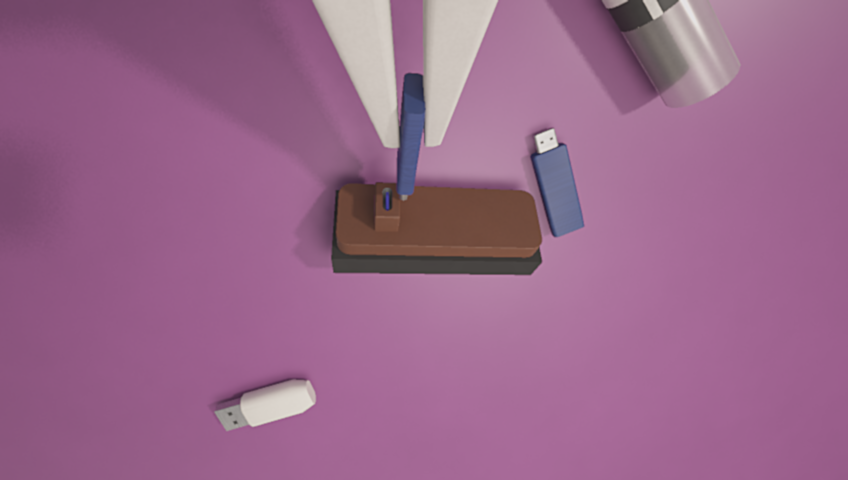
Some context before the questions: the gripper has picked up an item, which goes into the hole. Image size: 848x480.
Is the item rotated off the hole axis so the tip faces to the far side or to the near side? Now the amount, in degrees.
2.4° to the far side

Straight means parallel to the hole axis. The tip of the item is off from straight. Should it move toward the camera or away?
toward

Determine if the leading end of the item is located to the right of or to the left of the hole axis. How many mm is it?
5 mm right

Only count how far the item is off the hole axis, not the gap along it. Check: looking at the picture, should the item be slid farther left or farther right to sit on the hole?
Farther left

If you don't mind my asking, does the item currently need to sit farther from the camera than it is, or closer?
closer

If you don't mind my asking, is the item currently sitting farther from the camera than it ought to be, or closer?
farther

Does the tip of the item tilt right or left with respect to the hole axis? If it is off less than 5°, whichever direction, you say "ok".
ok
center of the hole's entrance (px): (387, 199)
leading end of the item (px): (403, 189)
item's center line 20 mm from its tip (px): (407, 151)
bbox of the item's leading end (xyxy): [399, 179, 407, 200]
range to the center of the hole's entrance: 13.6 cm
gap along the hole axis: 1 mm
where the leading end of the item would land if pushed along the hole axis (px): (402, 192)
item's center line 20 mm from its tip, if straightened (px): (409, 149)
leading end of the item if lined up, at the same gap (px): (387, 196)
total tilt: 2.6°
